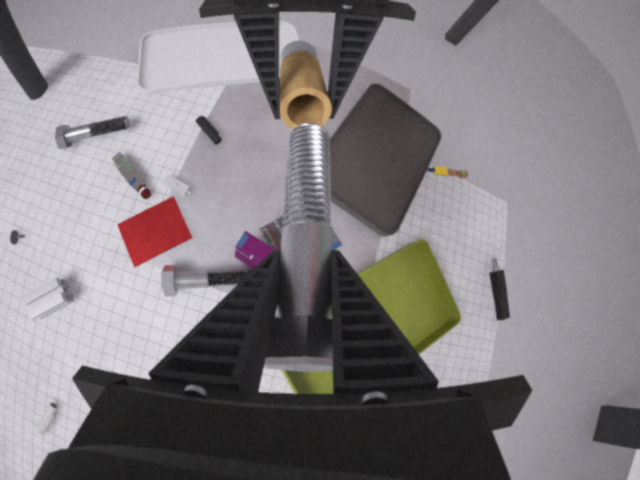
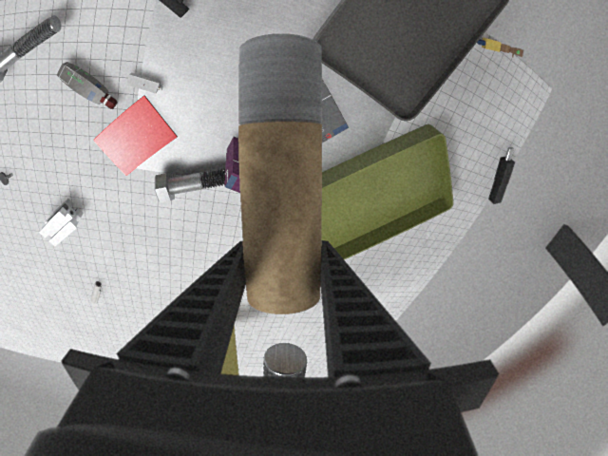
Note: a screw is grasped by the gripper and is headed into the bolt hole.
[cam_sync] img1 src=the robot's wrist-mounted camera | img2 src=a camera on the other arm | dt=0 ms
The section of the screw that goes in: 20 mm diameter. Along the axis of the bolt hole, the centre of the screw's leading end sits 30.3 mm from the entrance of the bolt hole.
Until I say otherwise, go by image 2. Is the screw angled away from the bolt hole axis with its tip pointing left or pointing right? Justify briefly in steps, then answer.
Tip at [285, 357]
10 mm back along its center line: [284, 370]
If it were straight, that would be at [286, 373]
The difference has a component of 1.6 px left
At about 2.18 px/mm, that's 1.6 / 2.18 = 0.7 mm
Its back end leans asin(0.7 / 10) = 4° that way, so its tip points right
Answer: right
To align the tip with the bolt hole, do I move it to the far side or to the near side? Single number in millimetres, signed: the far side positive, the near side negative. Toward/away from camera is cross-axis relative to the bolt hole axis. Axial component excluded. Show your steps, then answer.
Image 2: tip at [285, 357], bolt hole at [283, 295]
Image 1: tip at [309, 136], bolt hole at [305, 110]
Let g be the gap along the axis, d the offset away from image 2's camera, and s the offset to the right in image 2
s ≈ -0.2 mm
In image 2 it looks 27.7 mm out along the axis: 0.89 g - 0.46 d = 27.7
In image 1 it looks 13.2 mm out along the axis: 0.49 g + 0.85 d + 0.19 s = 13.2
Solving: g = 30.2 mm, d = -1.8 mm
Answer: 1.8
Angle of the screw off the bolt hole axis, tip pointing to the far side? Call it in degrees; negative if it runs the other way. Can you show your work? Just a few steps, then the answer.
Tip at [285, 357]
10 mm back along its center line: [284, 370]
If it were straight, that would be at [286, 373]
The difference has a component of 2.6 px to the far side
At about 1.4 px/mm, that's 2.6 / 1.4 = 1.9 mm
Its back end leans asin(1.9 / 10) = 11° that way, so its tip points to the near side
Answer: -11
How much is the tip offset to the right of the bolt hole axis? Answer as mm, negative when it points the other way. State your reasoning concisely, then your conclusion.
Tip at [285, 357], bolt hole at [283, 295]
Gap along the axis ≈ 30.3 mm
Pushed straight in, it lands at [283, 297]
Its miss has a component of 0.6 px left
Scale that way ≈ 2.51 px/mm
Offset = 0.6 / 2.51 = 0.2 mm
Answer: -0.2
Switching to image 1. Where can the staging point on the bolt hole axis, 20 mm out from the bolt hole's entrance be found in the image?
[308, 128]
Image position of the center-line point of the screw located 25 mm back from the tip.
[308, 175]
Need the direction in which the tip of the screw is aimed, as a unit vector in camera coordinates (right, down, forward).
[0.00, -0.89, 0.46]
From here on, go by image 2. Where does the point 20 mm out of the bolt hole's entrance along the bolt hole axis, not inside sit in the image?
[285, 336]
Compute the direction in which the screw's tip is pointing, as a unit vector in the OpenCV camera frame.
[0.09, -0.90, -0.43]
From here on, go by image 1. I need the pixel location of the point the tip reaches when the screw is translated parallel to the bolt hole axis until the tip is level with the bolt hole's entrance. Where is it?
[305, 107]
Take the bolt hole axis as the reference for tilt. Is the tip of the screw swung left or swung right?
It's swung right.
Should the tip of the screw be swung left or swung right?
It should be swung left.
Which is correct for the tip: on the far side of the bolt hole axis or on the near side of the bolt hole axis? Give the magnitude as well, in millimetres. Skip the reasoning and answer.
1.8 mm to the near side
